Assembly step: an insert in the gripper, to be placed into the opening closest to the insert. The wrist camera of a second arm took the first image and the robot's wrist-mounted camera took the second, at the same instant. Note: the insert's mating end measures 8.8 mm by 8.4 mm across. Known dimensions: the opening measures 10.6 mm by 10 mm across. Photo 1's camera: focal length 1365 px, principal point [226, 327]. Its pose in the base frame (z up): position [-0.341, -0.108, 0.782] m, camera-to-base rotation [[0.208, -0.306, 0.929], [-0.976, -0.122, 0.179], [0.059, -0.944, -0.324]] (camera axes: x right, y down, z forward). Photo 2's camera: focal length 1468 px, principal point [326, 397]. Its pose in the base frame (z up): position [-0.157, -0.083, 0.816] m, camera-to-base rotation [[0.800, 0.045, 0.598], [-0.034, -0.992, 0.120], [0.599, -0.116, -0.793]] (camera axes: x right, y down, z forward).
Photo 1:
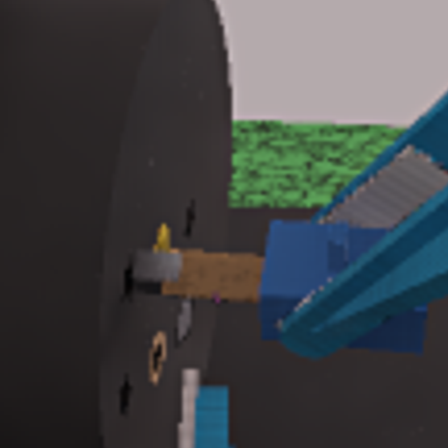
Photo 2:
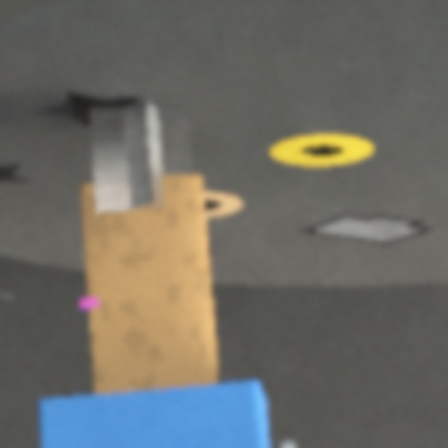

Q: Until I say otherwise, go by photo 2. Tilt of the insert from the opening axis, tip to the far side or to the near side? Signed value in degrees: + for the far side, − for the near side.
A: -0.7

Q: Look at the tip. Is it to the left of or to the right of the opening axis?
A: Right

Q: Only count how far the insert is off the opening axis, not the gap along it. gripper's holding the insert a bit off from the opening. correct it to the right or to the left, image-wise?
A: to the left

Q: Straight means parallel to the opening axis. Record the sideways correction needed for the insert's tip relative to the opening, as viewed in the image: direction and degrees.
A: Right, 3.2°

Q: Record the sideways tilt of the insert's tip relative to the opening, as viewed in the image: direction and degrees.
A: Left, 3.2°
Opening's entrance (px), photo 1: [129, 281]
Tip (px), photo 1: [135, 269]
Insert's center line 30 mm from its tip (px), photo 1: [288, 281]
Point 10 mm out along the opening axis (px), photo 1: [179, 287]
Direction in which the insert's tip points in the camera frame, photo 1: [-0.99, -0.09, 0.13]
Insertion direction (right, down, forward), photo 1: [-0.98, -0.12, 0.18]
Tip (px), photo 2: [135, 114]
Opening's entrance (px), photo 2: [96, 109]
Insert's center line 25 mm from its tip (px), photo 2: [157, 391]
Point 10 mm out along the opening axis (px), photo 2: [97, 219]
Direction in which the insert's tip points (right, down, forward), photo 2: [-0.09, -0.99, 0.10]
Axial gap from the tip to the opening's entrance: 0.4 mm
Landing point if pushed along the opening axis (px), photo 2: [135, 110]
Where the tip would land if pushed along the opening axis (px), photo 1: [133, 268]
